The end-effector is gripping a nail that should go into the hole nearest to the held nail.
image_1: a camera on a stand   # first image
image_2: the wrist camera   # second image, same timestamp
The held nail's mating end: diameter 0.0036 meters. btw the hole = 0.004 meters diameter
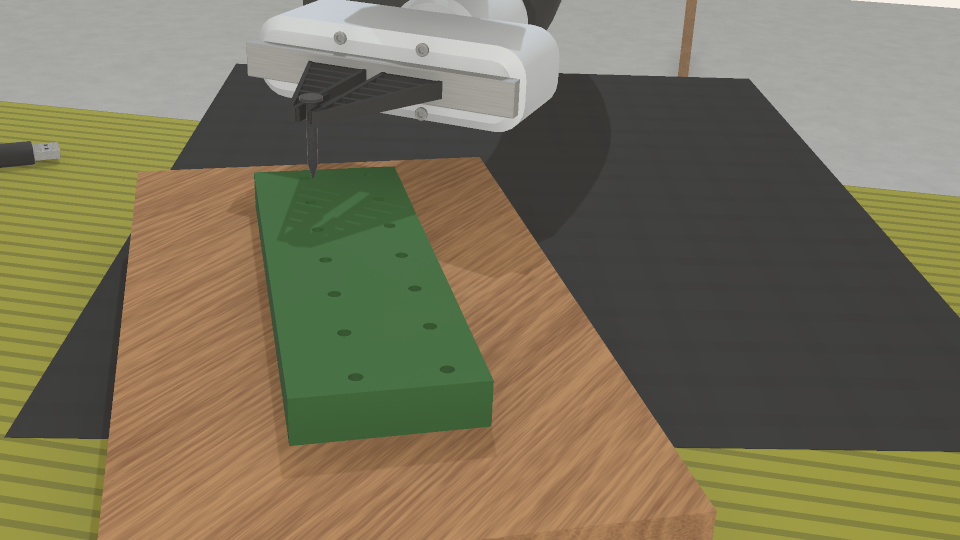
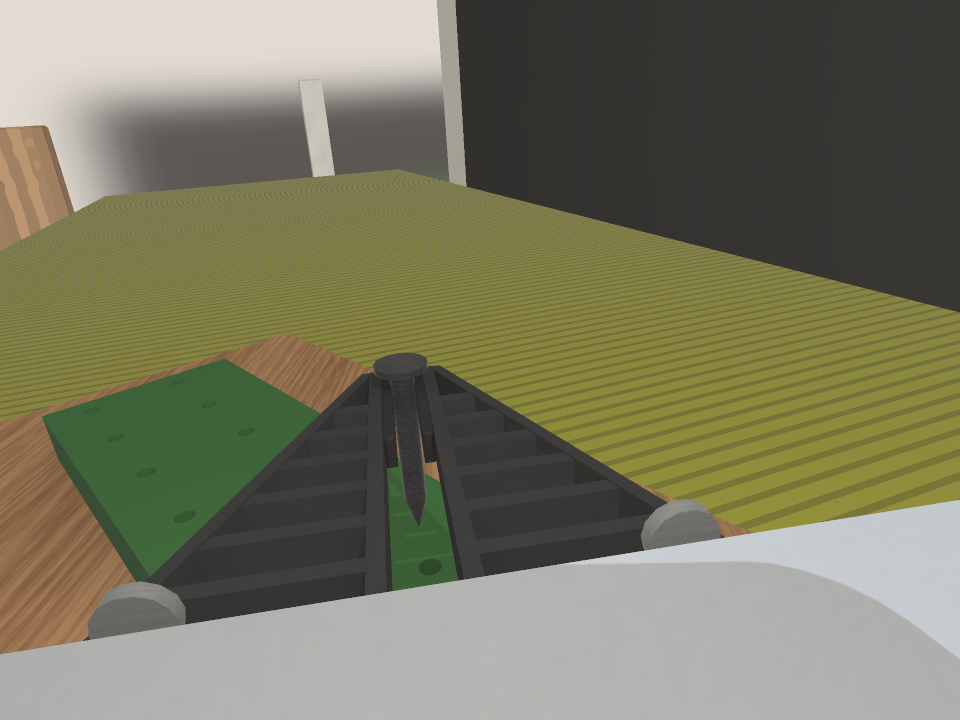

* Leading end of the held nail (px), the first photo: (313, 178)
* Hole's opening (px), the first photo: (310, 202)
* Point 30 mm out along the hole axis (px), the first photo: (308, 120)
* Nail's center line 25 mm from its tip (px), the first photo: (311, 108)
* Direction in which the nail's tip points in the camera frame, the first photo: [-0.04, 0.90, 0.43]
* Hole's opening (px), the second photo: (430, 566)
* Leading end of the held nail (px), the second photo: (418, 524)
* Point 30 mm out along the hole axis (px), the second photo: (413, 412)
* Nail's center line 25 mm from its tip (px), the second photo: (403, 388)
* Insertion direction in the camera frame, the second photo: [0.06, 0.92, 0.38]
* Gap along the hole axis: 9.2 mm
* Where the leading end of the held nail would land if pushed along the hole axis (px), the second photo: (423, 568)
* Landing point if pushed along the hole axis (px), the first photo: (313, 203)
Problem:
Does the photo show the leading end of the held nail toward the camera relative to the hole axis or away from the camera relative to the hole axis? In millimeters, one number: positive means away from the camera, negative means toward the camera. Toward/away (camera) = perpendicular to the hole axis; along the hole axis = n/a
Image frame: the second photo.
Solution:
-0.1
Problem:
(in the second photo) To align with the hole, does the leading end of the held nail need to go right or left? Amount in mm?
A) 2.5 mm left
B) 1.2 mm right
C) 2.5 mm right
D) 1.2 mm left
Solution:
B
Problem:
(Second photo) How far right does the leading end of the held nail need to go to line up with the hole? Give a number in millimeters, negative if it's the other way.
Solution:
1.2
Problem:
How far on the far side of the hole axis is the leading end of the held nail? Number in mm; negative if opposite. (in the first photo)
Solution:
-0.5
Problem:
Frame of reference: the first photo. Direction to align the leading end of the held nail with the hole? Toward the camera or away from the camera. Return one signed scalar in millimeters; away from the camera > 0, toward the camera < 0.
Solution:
0.5
